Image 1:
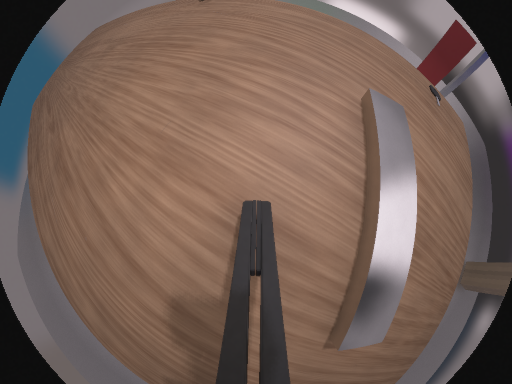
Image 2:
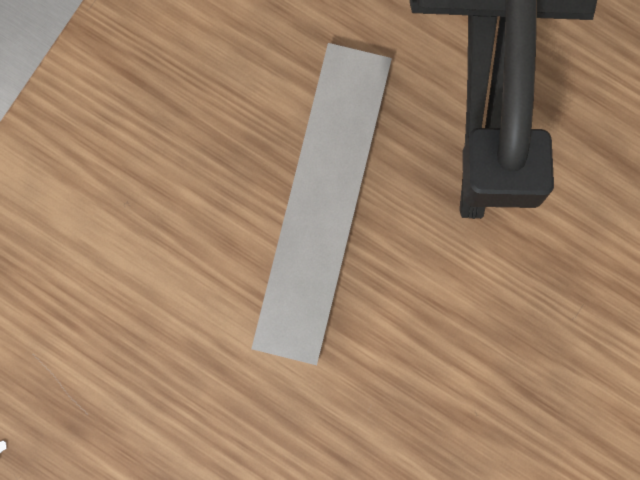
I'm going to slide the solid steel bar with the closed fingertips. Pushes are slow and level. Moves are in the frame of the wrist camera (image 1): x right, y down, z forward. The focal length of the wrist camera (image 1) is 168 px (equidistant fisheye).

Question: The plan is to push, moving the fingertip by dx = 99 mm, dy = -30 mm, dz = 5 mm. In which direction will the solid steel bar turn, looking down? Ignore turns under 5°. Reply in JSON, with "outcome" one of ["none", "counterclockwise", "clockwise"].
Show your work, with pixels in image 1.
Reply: The push goes from (256, 204) to (395, 159).
In image 1, it goes mostly right.
The center of mass is at (392, 210).
The push's line passes above the center of mass.
Pushing right, above the center of mass, turns it clockwise.
Answer: {"outcome": "clockwise"}

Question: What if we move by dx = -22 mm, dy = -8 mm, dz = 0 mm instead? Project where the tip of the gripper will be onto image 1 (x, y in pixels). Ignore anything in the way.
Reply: (214, 188)
